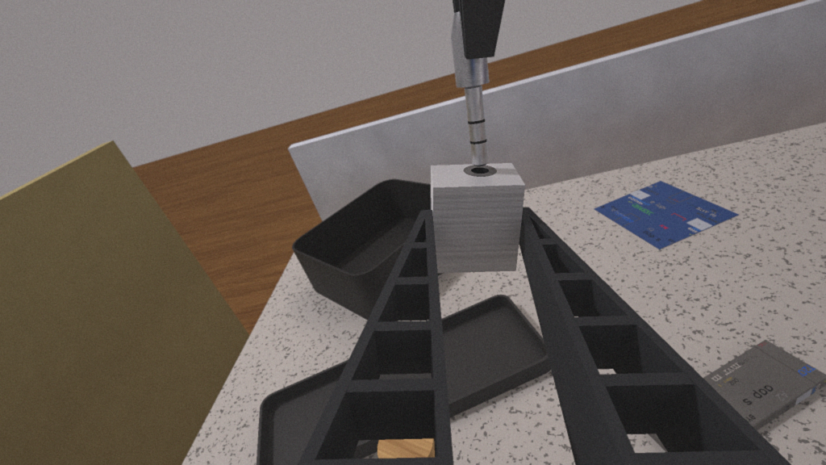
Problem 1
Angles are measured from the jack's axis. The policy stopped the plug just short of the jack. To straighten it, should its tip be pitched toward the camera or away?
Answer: Its tip should be pitched away from the camera.

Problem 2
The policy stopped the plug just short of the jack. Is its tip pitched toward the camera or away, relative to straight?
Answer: Its tip is pitched toward the camera.

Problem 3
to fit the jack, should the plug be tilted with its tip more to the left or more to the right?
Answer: left
